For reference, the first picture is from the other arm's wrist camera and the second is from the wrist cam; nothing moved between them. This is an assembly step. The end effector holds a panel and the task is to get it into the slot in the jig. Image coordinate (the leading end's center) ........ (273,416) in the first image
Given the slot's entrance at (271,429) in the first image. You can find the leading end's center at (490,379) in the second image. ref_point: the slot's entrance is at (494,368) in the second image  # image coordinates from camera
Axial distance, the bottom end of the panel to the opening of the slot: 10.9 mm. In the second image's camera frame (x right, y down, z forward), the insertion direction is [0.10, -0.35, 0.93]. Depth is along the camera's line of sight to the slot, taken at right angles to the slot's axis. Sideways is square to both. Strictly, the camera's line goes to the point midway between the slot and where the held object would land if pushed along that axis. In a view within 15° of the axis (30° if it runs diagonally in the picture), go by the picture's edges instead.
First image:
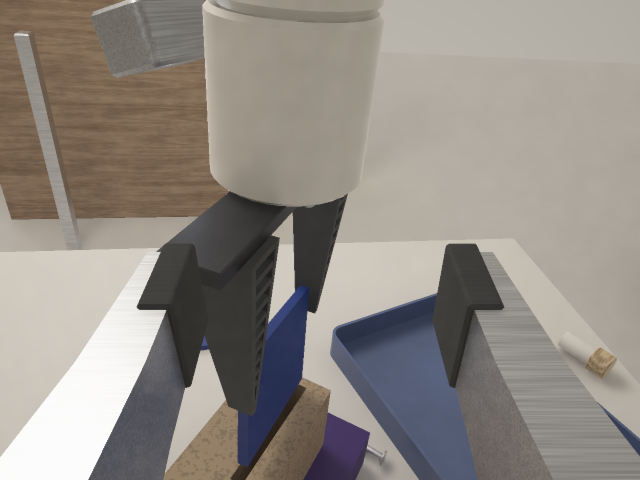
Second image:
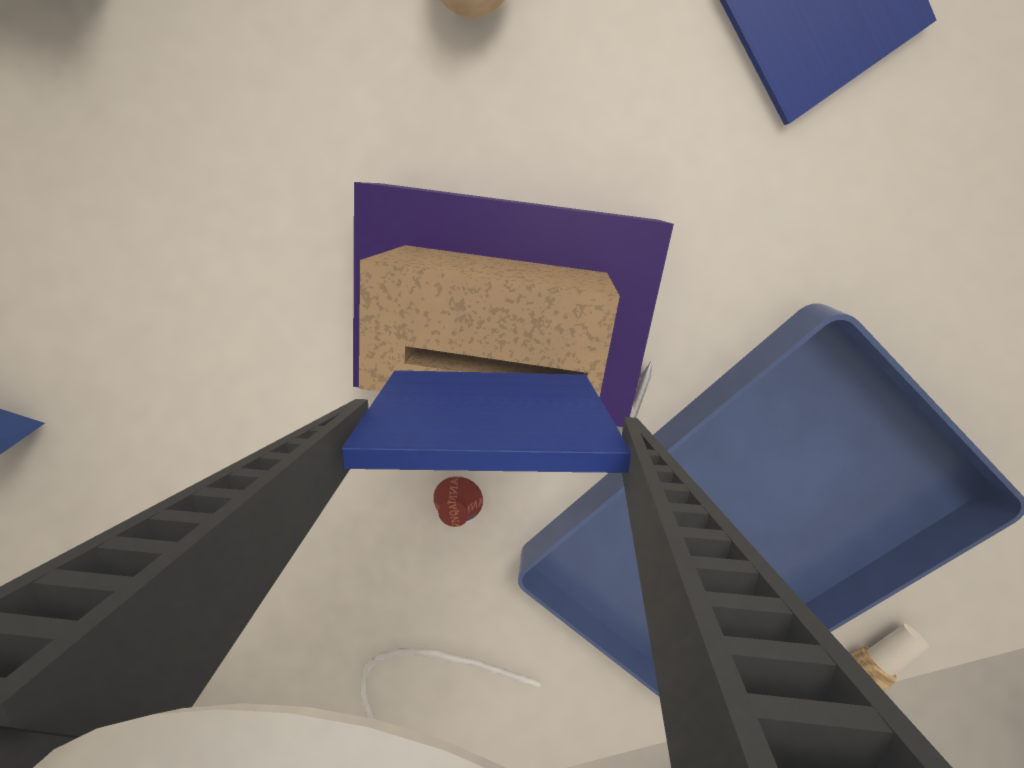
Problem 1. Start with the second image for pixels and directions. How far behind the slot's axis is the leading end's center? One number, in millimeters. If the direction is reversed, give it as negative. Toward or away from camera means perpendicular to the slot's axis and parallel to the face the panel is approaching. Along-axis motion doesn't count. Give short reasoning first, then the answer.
The second image: leading end at (490,379), slot at (494,368)
The first image: leading end at (273,416), slot at (271,429)
Let g be the gap along the axis, d the offset away from the second image's camera, and s the offset to the right in the second image
s ≈ 0.1 mm
In the second image it looks 4.2 mm out along the axis: 0.35 g + 0.94 d = 4.2
In the first image it looks 6.1 mm out along the axis: 0.57 g - 0.56 d + 0.6 s = 6.1
Solving: g = 11.0 mm, d = 0.4 mm
Final answer: 0.4

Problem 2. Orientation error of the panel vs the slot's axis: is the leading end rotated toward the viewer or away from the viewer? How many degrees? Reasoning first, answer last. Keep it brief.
If it were straight, the panel would be seen about 22° from end-on
It's seen about 17° from end-on
Its tail end leans 22 - 17 = 5° toward the viewer, so its leading end points away from the viewer
Final answer: Away, 5 degrees

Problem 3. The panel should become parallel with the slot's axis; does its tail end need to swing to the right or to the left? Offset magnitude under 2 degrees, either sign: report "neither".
Left

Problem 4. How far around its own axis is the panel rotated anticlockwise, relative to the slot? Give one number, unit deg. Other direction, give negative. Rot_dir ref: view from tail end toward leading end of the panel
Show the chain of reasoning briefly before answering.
Across its leading end, its midline runs from (394,377) to (585,381)
Matched to the slot, that would run from (394,369) to (584,389)
So it's rolled about 5° anticlockwise
Final answer: 5
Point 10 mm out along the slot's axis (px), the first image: (272,417)
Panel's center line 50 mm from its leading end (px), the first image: (277,338)
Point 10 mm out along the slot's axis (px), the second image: (491,377)
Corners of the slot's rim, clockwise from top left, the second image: (405,346), (588,372), (584,390), (404,363)
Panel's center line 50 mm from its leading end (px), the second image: (489,440)
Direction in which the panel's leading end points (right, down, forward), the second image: [-0.03, -0.31, 0.95]
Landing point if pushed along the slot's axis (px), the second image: (494,369)
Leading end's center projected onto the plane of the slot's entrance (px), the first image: (272,429)
